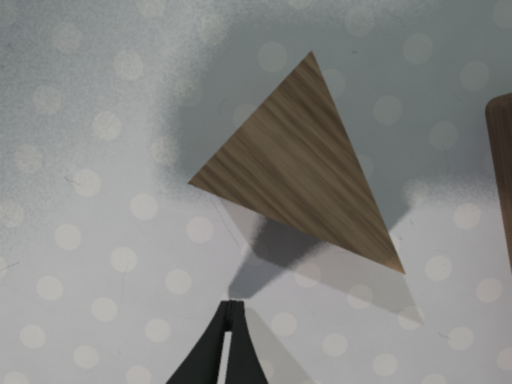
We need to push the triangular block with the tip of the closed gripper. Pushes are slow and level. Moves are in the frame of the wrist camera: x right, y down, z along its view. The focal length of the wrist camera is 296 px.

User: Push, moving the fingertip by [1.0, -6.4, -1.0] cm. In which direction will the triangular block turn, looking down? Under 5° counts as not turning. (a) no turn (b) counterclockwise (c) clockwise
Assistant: c

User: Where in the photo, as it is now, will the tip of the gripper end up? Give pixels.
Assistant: [254, 164]
